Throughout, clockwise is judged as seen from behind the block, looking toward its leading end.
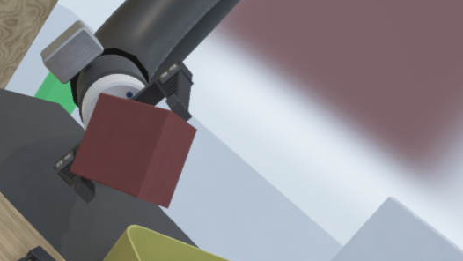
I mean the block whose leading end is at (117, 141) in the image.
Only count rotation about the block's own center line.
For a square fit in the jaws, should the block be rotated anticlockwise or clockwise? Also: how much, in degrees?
32° anticlockwise

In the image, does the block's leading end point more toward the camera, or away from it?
Toward

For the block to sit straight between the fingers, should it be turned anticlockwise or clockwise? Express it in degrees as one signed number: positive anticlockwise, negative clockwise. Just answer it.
32
